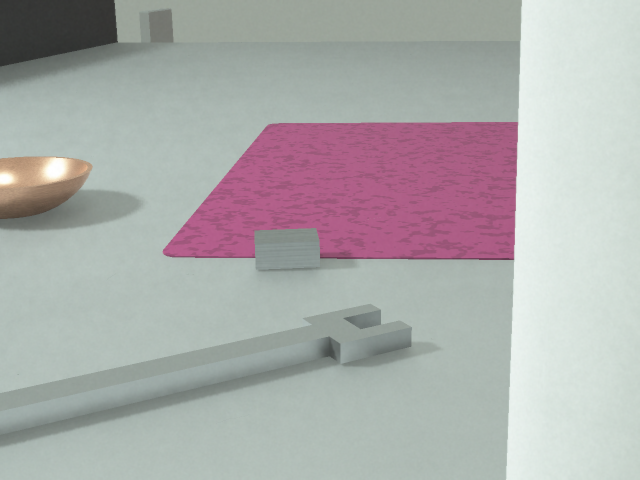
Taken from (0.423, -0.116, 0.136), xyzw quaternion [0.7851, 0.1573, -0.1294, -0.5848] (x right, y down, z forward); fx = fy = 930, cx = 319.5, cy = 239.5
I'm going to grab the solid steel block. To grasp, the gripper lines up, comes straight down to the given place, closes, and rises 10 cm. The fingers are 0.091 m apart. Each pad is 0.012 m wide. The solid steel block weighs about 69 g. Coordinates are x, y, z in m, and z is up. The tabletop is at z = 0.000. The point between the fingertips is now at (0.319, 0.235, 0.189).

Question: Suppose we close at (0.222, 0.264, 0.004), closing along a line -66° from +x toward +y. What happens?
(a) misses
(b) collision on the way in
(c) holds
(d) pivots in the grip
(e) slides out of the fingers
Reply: c
